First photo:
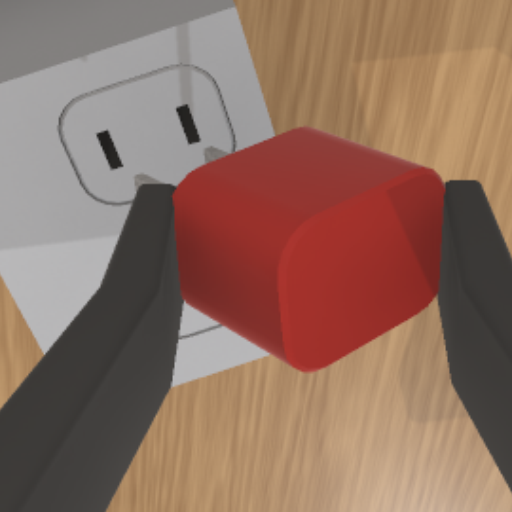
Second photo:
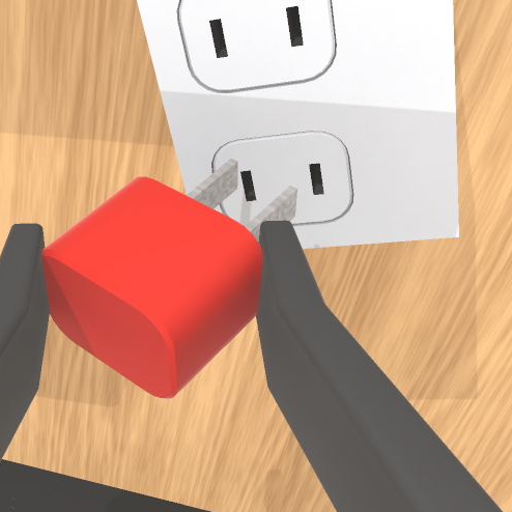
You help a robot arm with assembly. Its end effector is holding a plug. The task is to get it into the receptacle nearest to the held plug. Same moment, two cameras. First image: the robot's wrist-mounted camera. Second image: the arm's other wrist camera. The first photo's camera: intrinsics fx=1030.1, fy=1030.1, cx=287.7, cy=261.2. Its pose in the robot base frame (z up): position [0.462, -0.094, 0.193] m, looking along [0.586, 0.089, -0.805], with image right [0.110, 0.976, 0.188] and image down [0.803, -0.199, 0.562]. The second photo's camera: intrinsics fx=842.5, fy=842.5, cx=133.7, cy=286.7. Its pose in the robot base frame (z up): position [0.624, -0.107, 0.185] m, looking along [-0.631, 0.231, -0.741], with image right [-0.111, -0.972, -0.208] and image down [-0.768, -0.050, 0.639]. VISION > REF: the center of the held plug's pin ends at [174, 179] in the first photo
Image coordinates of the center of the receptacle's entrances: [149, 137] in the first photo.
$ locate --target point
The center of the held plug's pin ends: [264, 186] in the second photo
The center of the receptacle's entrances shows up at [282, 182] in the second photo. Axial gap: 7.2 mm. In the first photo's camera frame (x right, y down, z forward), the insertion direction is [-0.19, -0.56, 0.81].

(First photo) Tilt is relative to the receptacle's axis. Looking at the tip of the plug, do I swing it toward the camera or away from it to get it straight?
Toward
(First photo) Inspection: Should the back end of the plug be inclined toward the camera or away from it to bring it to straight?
The back end should be inclined 6° away from the camera.
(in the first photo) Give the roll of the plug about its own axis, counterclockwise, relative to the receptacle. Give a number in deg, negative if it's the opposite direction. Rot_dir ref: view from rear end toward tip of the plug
-13
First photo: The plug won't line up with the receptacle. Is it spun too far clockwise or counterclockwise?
It's spun 13° too far clockwise.
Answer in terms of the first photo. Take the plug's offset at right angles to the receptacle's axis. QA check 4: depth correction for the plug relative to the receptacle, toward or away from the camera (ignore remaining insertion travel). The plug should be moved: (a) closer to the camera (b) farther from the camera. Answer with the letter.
a
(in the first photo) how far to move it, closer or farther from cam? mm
closer, 3.9 mm
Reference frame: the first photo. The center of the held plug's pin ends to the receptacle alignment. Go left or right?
Left
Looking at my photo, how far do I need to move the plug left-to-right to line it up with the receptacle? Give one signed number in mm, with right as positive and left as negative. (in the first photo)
-2.7 mm
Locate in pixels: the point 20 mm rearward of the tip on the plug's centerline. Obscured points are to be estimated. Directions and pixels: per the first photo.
[259, 218]
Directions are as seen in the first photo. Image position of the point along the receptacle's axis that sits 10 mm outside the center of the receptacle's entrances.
[154, 169]
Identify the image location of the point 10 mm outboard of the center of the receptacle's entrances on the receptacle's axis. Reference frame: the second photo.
[277, 213]
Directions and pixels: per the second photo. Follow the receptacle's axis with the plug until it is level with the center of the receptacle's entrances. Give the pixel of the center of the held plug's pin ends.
[267, 164]
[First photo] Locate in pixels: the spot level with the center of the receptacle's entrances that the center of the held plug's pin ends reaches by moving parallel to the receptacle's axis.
[170, 156]
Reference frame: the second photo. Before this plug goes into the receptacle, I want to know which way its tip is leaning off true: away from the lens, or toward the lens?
Toward the lens
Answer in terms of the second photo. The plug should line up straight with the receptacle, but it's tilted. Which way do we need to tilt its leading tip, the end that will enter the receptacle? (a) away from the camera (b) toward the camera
a
